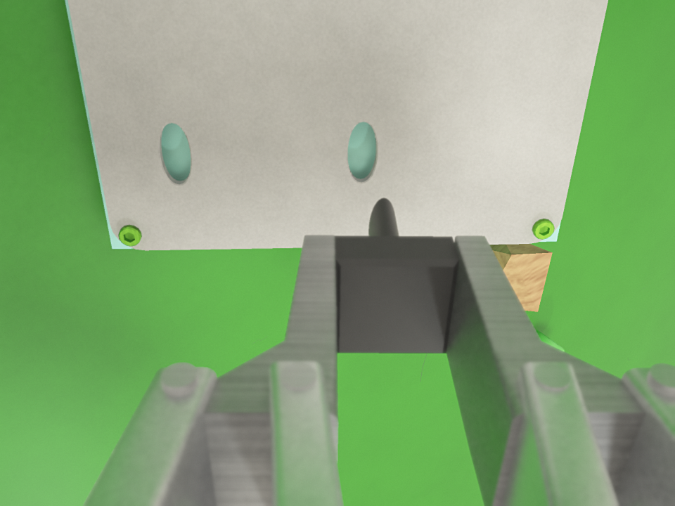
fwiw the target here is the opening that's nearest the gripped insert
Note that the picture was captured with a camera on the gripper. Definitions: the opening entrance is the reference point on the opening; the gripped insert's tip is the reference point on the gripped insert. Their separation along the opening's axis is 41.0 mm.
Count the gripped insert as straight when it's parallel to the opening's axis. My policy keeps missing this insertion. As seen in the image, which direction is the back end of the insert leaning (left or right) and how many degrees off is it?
Left, 3 degrees

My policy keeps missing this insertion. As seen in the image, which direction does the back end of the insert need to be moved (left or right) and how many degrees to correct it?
Right, 3 degrees

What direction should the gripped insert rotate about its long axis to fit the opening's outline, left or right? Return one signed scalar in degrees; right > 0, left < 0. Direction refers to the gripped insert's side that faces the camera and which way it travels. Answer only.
0

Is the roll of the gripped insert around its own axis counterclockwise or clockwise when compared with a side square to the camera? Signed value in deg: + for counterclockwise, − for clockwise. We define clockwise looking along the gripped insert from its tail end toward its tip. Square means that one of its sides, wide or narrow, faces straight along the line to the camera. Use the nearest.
-10

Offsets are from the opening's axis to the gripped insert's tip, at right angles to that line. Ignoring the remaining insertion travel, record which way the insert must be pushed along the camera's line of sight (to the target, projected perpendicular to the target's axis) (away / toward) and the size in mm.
Toward, 2.6 mm

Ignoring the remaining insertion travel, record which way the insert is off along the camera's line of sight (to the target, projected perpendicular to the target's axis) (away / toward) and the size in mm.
Away, 2.6 mm

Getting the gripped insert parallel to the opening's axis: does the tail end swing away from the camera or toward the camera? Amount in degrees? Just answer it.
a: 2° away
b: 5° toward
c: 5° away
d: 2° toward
d
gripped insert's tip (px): (382, 228)
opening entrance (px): (362, 153)
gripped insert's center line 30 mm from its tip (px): (393, 309)
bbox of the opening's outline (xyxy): [347, 122, 376, 182]
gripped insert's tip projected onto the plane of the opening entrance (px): (364, 161)
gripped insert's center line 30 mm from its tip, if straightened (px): (401, 303)
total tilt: 4°
